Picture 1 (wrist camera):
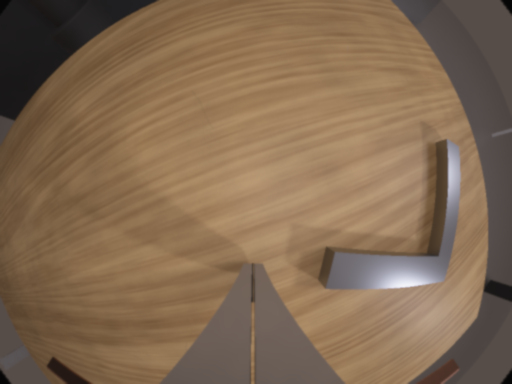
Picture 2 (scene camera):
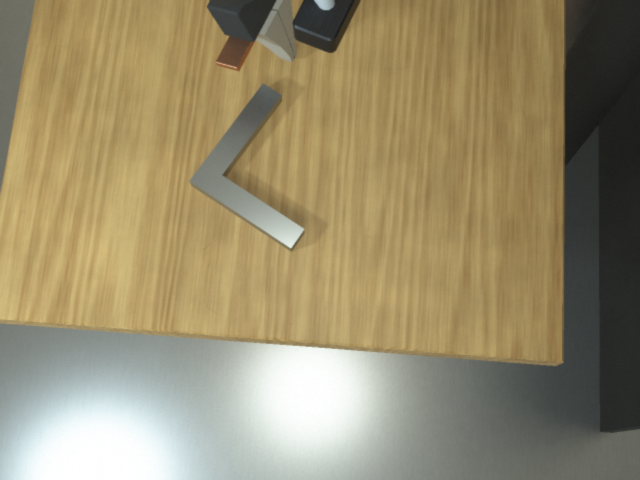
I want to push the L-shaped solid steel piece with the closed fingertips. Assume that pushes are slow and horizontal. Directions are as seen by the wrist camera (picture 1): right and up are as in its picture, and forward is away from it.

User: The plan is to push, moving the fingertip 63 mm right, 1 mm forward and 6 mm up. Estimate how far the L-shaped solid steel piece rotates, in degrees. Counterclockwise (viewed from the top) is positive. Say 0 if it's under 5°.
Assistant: 0

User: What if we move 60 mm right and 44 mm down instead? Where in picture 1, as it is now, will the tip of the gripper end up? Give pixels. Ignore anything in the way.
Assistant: [343, 322]
